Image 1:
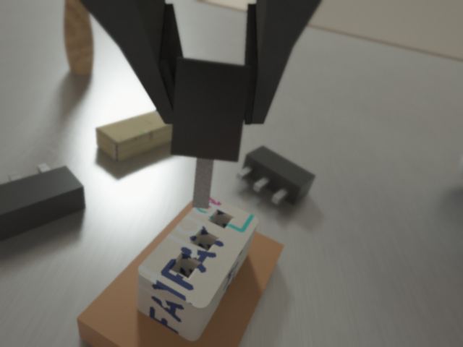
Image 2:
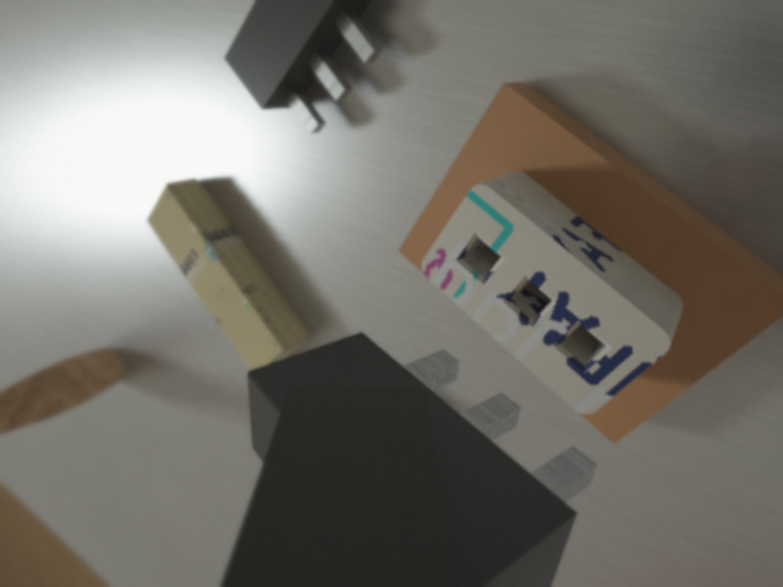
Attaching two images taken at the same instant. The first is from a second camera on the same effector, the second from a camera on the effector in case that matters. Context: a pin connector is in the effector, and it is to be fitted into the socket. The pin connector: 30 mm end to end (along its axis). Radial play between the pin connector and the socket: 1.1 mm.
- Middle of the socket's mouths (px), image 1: [204, 240]
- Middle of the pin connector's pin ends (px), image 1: [203, 187]
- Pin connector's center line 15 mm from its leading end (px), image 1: [209, 129]
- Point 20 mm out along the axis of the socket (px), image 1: [214, 193]
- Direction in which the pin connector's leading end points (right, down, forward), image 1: [-0.12, 0.95, 0.28]
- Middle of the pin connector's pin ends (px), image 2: [508, 409]
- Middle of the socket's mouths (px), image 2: [529, 301]
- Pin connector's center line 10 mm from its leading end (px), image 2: [456, 437]
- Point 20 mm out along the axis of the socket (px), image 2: [485, 344]
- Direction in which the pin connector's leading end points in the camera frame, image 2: [0.79, -0.25, 0.56]
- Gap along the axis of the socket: 28.0 mm
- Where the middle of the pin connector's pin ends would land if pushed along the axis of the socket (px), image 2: [566, 334]
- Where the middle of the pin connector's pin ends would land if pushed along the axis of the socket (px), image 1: [190, 257]
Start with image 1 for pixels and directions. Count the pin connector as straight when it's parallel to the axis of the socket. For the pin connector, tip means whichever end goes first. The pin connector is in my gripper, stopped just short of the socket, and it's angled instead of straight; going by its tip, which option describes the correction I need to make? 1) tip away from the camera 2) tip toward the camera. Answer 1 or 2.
1
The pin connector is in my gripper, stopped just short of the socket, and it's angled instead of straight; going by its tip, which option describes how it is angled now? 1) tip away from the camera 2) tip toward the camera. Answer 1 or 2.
2
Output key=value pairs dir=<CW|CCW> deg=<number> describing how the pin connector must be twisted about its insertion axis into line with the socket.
dir=CW deg=24
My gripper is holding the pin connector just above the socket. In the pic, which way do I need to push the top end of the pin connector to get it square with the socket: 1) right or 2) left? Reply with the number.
1
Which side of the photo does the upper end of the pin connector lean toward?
The left.
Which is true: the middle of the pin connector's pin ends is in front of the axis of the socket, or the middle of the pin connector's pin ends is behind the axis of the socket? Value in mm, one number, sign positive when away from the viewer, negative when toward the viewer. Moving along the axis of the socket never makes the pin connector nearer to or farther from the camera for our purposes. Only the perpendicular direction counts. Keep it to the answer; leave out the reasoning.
-8.0
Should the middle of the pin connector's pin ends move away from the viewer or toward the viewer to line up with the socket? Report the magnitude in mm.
8.0 mm away
